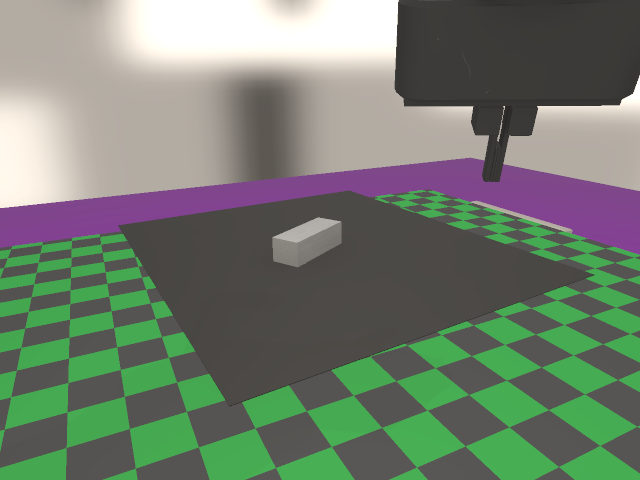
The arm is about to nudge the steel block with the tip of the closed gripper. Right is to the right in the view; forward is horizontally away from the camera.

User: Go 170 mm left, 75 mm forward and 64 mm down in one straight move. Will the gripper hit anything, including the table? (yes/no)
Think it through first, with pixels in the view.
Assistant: Path of the gripper's tip: (490, 178) to (248, 237)
Height above the table: 100 mm to 36 mm
Nothing is in the way.
Answer: no
